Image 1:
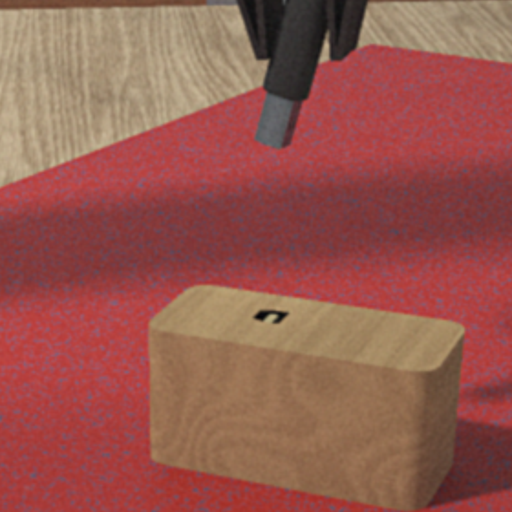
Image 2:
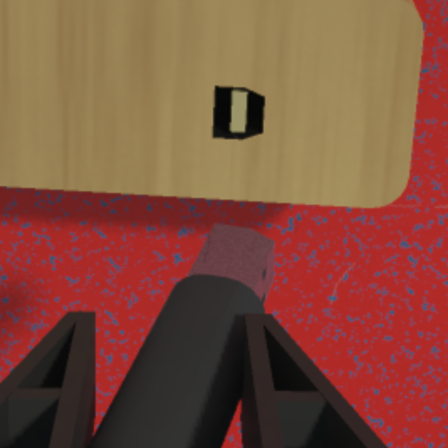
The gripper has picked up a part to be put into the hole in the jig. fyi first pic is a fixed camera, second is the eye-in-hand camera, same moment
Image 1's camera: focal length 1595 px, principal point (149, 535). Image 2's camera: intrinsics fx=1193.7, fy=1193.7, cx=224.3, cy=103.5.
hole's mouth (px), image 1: (270, 316)
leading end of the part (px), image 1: (271, 143)
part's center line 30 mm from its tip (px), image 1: (306, 16)
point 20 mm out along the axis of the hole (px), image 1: (272, 239)
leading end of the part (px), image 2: (244, 255)
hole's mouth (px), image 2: (238, 113)
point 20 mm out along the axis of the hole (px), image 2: (234, 161)
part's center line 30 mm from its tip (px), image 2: (169, 418)
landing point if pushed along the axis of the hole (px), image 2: (251, 132)
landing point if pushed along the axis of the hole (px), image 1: (266, 310)
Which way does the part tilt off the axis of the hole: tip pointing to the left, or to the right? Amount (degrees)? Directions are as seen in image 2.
right, 12°
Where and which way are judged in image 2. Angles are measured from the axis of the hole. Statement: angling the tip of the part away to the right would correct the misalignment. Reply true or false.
false
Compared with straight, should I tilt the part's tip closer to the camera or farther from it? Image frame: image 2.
Farther from the camera.
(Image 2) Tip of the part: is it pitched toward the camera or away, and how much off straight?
Toward, 7°
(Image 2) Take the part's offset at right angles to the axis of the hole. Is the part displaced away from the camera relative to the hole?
Yes
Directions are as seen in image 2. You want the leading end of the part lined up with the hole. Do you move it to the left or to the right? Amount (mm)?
left, 2.2 mm
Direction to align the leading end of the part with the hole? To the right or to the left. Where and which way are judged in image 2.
left
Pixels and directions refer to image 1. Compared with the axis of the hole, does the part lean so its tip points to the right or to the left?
left
